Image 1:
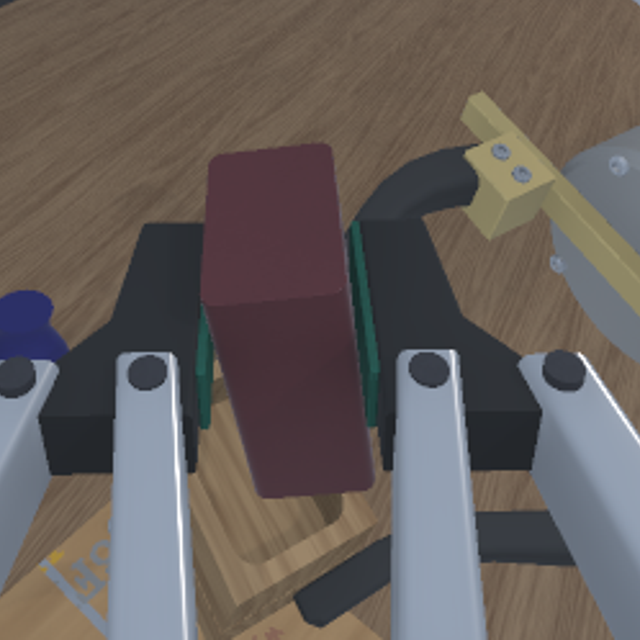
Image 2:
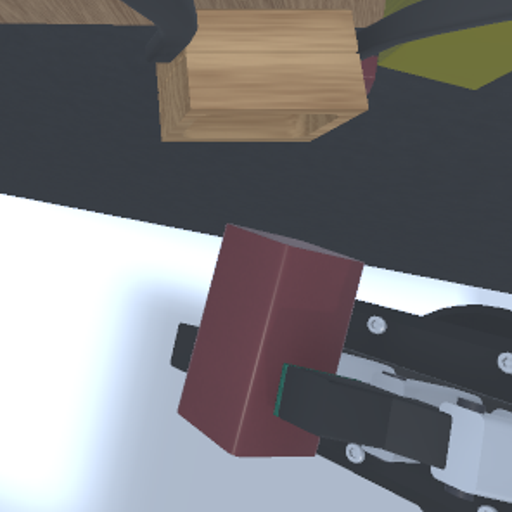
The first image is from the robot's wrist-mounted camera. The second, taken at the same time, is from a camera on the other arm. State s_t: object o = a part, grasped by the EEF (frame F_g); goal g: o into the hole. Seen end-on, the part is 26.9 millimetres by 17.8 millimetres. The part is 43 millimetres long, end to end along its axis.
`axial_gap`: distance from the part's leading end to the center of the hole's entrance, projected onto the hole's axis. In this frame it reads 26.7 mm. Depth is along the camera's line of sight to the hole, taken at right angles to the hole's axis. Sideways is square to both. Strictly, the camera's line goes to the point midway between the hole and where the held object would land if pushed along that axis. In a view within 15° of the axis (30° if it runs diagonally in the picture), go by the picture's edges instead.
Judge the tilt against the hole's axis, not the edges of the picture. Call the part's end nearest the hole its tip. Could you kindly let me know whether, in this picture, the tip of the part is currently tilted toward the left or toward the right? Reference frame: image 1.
The tip is tilted toward the right.
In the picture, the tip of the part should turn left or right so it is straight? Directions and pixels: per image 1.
left
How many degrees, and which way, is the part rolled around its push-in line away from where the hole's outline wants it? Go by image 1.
30° clockwise.
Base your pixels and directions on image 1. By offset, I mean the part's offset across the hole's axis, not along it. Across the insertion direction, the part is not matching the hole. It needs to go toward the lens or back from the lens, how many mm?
Back from the lens, 3 mm.
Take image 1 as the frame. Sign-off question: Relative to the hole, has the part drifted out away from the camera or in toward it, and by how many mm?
In toward the camera, 3 mm
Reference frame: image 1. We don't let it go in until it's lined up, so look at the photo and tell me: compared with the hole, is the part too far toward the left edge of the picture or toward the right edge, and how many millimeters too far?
Toward the right edge, 5 mm
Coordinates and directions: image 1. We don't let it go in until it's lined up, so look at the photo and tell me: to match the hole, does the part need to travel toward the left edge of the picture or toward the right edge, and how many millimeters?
Toward the left edge, 5 mm
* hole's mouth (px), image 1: [255, 455]
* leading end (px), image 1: [310, 410]
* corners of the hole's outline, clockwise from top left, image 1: [162, 402], [264, 358], [352, 512], [244, 574]
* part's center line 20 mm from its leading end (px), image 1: [294, 329]
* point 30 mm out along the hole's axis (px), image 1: [295, 370]
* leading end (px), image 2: [294, 242]
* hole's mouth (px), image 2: [255, 126]
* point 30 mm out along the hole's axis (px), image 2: [271, 258]
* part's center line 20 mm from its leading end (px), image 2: [272, 330]
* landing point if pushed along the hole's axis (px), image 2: [279, 126]
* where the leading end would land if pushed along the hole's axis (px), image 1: [272, 483]
